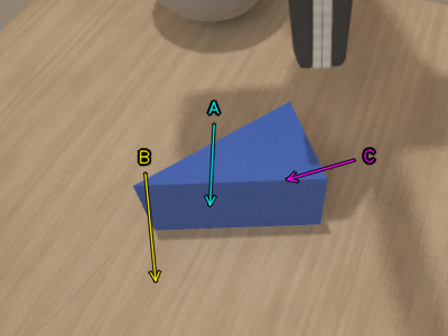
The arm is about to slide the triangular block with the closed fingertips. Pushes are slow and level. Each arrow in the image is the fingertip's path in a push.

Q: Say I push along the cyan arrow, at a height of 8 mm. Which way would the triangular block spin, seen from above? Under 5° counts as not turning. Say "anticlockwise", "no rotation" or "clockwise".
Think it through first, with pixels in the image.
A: The push goes from (214, 124) to (210, 205).
In the image, it goes mostly down.
The center of mass is at (253, 178). Projected to the push's height, it's at (254, 190).
The push's line passes left of the center of mass.
Pushing down, left of the center of mass, turns it counterclockwise.
Answer: anticlockwise
